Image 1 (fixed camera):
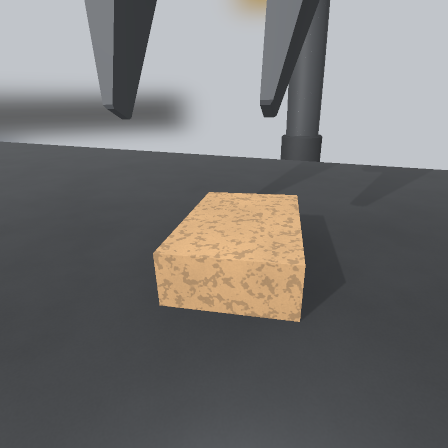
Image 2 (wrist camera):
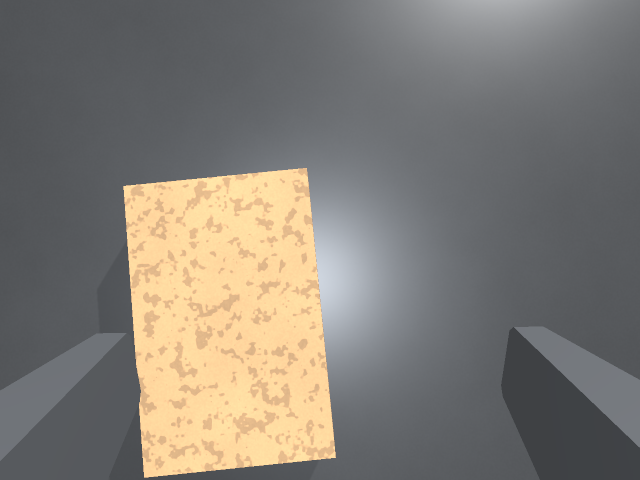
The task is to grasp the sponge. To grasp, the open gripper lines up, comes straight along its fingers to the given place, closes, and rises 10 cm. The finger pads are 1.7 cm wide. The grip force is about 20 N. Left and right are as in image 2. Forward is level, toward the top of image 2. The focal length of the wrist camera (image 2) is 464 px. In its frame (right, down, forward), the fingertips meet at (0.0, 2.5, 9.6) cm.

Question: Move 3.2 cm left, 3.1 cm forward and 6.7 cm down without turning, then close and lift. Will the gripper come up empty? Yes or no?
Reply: No

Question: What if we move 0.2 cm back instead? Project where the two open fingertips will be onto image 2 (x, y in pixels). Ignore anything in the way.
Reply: (135, 373) and (505, 367)

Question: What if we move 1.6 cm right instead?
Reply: (213, 364) and (582, 358)

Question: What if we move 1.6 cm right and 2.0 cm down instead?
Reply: (233, 348) and (538, 343)
